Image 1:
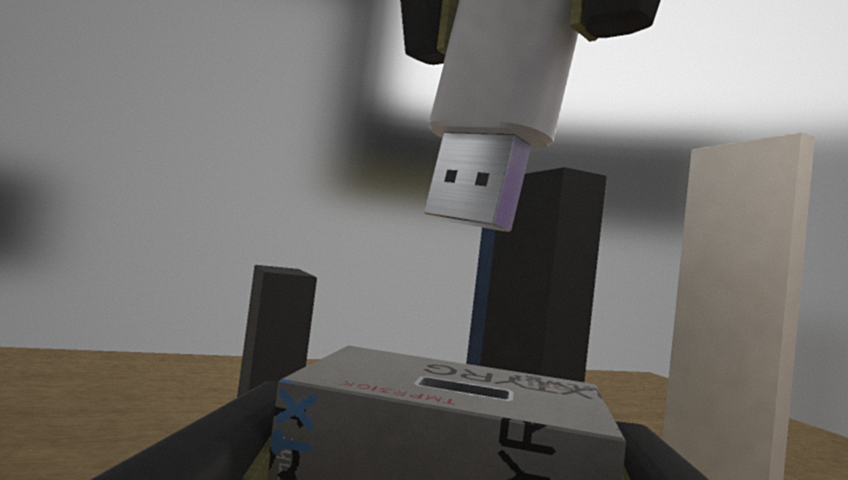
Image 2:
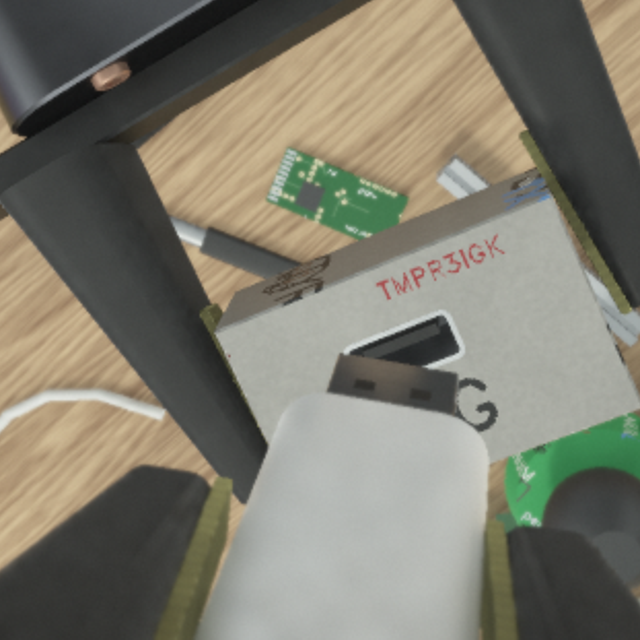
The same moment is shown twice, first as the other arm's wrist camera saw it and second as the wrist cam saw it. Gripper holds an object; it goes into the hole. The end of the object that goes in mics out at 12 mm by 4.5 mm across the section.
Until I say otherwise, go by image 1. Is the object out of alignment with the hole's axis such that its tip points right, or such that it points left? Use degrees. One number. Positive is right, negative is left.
-7
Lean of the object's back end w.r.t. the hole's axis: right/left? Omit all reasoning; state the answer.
right
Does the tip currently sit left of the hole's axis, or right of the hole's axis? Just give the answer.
left
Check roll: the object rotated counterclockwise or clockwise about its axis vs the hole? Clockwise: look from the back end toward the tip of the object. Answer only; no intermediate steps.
clockwise
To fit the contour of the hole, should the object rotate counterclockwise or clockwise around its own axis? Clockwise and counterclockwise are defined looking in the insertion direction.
counterclockwise
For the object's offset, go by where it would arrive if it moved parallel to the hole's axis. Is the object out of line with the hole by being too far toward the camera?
Yes
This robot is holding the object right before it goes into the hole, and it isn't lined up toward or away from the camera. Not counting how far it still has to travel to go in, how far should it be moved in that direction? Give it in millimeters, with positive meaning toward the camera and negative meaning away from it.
-5.0 mm
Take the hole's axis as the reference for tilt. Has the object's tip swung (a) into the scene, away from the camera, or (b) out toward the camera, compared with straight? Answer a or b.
b
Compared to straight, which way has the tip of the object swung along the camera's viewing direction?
Toward the camera
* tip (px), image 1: [465, 222]
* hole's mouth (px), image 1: [464, 388]
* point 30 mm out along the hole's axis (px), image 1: [488, 180]
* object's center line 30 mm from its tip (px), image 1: [517, 13]
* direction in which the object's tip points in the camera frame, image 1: [-0.24, 0.97, -0.07]
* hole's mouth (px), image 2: [403, 351]
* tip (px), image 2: [396, 382]
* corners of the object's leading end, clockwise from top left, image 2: [338, 351], [459, 372], [454, 413], [334, 391]
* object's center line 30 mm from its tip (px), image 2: [353, 576]
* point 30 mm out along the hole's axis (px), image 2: [397, 466]
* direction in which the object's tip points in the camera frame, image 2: [0.20, -0.27, 0.94]
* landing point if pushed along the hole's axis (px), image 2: [401, 306]
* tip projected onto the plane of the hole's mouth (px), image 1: [445, 395]
